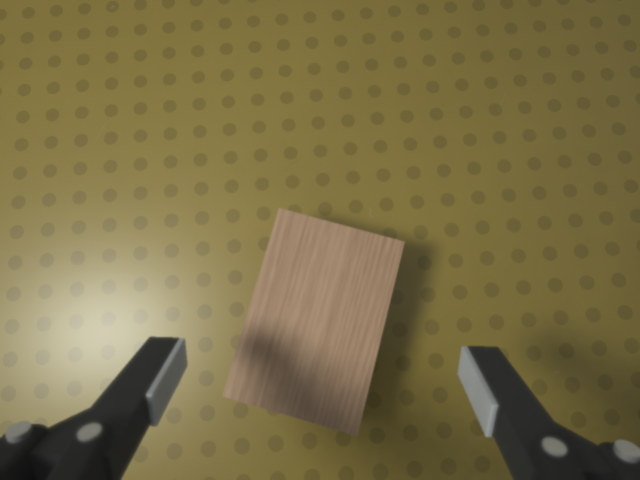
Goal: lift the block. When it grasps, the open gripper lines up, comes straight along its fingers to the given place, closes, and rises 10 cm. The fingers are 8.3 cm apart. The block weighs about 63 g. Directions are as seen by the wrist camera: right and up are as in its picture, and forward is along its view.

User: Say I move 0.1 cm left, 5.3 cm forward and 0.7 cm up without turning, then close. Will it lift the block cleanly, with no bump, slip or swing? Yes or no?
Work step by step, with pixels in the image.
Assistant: Open fingertips: (223, 302) and (416, 308)
Their height above the table: 0.9 cm
Way in: clear.
The fingers overlap it by 2.4 cm from their tips.
Width at the pads: 5.7 cm
Once gripped, the pads press on it about 15° from head-on.
Weight: about 63 g
Center of mass: (316, 316)
The pads can hold that.
Answer: Yes
